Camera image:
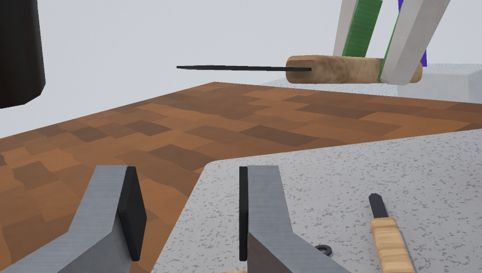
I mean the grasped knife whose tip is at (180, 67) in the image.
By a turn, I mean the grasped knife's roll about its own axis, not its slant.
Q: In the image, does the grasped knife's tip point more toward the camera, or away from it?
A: Toward

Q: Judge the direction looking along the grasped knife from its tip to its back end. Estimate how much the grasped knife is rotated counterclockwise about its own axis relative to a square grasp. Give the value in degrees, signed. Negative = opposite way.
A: +16

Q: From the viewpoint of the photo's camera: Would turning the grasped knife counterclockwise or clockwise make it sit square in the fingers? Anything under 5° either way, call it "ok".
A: Clockwise

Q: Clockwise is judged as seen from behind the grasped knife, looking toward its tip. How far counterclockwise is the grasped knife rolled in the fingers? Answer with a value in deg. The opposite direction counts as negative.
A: -16
